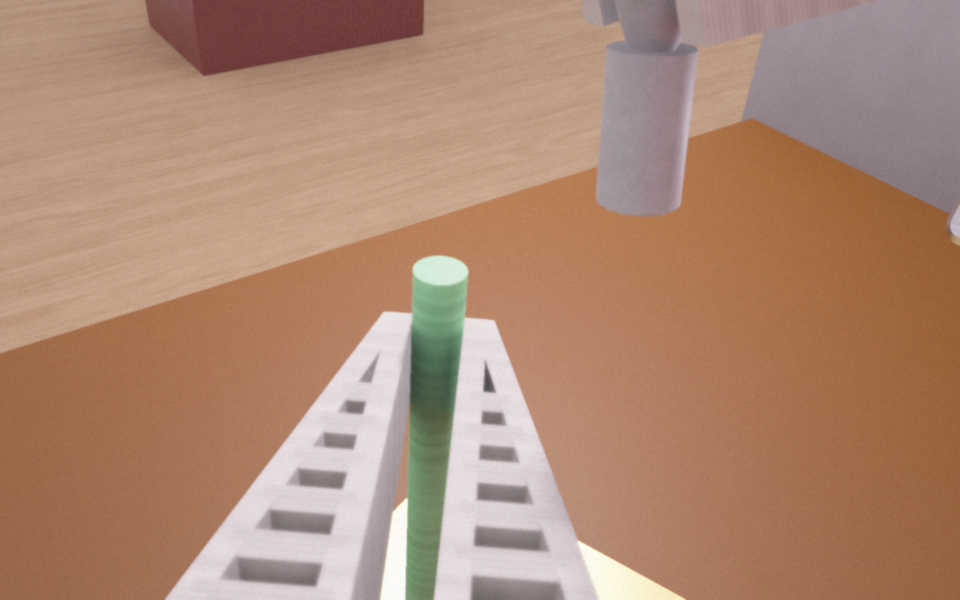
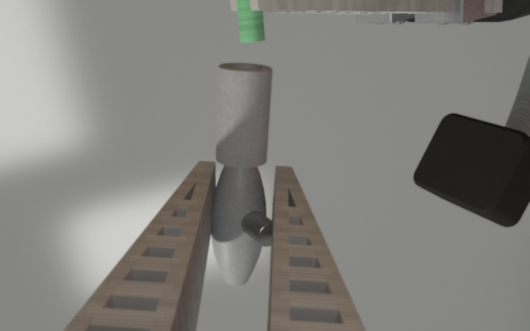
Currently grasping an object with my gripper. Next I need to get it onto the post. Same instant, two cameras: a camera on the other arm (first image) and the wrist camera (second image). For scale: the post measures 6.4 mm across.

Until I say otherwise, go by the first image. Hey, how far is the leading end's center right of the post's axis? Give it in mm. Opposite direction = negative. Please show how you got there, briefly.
Leading end at (637, 202), post at (440, 270)
Gap along the axis ≈ 2.2 mm
Pushed straight on, it lands at (634, 217)
Its miss has a component of 185.5 px right
Scale that way ≈ 8.03 px/mm
Offset = 185.5 / 8.03 = 23.1 mm
So: 23.1
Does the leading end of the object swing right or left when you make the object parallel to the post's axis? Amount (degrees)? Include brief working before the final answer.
Leading end at (637, 202)
20 mm back along its center line: (652, 46)
If it were straight, that would be at (665, 51)
The difference has a component of 12.6 px left
At about 8.41 px/mm, that's 12.6 / 8.41 = 1.5 mm
Its back end leans asin(1.5 / 20) = 4° that way, so its leading end points right
So: left, 4°
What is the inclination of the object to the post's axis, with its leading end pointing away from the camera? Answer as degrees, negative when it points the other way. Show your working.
If it were straight, the object would be seen about 64° from end-on
It's seen about 70° from end-on
Its back end leans 70 - 64 = 6° farther from the camera, so its leading end points closer to the camera
So: -6
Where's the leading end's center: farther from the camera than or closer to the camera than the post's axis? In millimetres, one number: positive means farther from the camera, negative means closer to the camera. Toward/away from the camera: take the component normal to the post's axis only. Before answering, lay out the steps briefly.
The first image: leading end at (637, 202), post at (440, 270)
The second image: leading end at (245, 66), post at (252, 40)
Let g be the gap along the axis, d the offset away from the first image's camera, and s the offset to the right in the first image
s ≈ 23.1 mm
In the first image it looks 10.2 mm out along the axis: 0.85 g + 0.52 d - 0.07 s = 10.2
In the second image it looks -1.9 mm across the axis (right is positive): -0.81 d + 0.59 s = -1.9
Solving: g = 2.2 mm, d = 19.2 mm
So: 19.2
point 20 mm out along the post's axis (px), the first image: (448, 106)
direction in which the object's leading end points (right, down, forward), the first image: [-0.01, 0.90, 0.45]
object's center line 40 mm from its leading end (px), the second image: (237, 242)
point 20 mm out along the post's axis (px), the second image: (259, 115)
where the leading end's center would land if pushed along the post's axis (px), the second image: (244, 55)
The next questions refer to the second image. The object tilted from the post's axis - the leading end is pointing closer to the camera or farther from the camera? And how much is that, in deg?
0°
